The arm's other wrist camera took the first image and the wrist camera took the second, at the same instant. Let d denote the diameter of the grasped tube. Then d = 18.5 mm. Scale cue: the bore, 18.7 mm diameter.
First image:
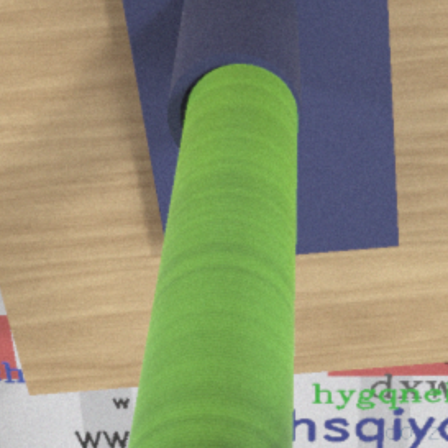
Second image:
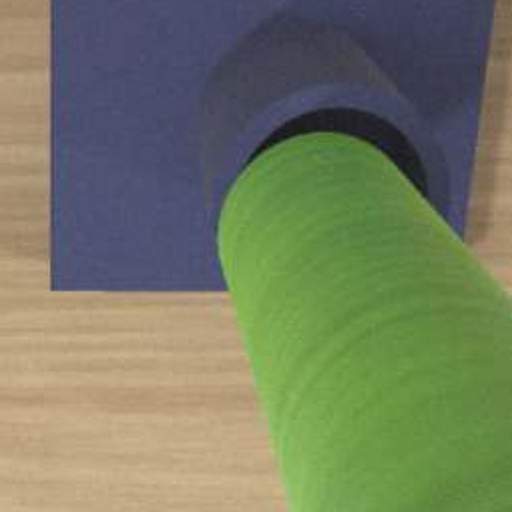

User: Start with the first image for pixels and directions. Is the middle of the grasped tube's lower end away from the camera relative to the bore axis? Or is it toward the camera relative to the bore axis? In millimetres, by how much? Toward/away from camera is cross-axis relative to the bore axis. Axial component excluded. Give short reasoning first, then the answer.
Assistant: The first image: tip at (242, 115), bore at (234, 117)
The second image: tip at (315, 233), bore at (329, 208)
Let g be the gap along the axis, d the offset away from the first image's camera, and s the offset to the right in the first image
s ≈ 1.3 mm
In the first image it looks -0.3 mm out along the axis: 0.43 g + 0.9 d - 0.01 s = -0.3
In the second image it looks 1.5 mm out along the axis: 0.25 g - 0.77 d - 0.59 s = 1.5
Solving: g = 3.3 mm, d = -1.9 mm
Final answer: toward, 1.9 mm
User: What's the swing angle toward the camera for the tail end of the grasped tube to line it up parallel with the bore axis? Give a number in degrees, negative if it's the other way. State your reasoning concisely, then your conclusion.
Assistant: Tip at (242, 115)
50 mm back along its center line: (226, 284)
If it were straight, that would be at (235, 278)
The difference has a component of 6.4 px away from the camera
At about 6.24 px/mm, that's 6.4 / 6.24 = 1.0 mm
Its tail end leans asin(1.0 / 50) = 1° that way, so its tip points toward the camera
Final answer: 1
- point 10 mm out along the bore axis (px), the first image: (233, 143)
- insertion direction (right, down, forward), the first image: [-0.03, -0.59, 0.81]
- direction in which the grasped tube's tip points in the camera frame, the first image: [-0.01, -0.60, 0.80]
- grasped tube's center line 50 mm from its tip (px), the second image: (407, 405)
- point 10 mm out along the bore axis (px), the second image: (340, 233)
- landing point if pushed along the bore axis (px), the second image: (311, 225)
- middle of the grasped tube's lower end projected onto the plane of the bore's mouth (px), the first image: (242, 107)
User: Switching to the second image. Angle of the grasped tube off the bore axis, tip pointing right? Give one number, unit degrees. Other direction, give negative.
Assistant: -1
